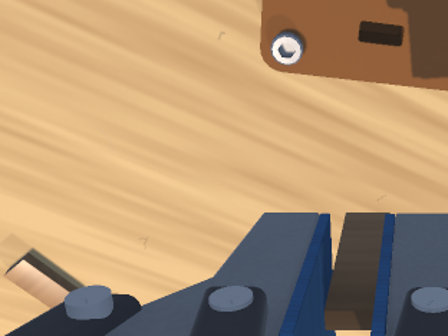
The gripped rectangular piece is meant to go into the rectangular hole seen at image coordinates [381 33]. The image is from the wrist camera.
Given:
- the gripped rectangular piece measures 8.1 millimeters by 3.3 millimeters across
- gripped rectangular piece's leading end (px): [368, 220]
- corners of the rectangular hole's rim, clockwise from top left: [360, 20], [404, 26], [401, 46], [358, 41]

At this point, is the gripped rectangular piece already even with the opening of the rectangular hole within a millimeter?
no
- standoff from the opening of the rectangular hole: 34 mm
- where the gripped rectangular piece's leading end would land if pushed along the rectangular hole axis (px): [363, 138]

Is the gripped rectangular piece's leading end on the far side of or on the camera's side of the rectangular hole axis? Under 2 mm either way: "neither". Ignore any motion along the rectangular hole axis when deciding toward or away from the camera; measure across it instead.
far side

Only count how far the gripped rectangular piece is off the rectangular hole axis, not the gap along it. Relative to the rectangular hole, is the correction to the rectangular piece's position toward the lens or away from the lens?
Toward the lens

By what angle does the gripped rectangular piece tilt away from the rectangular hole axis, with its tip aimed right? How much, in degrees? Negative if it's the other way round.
5

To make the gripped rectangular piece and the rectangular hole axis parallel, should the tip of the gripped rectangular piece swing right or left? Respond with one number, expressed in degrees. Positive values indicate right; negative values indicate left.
-5

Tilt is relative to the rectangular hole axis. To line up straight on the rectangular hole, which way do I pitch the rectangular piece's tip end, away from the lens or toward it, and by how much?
Toward the lens, 6°

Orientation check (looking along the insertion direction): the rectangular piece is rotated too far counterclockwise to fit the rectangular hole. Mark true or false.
True

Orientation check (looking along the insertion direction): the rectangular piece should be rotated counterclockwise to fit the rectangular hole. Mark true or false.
False
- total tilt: 8°
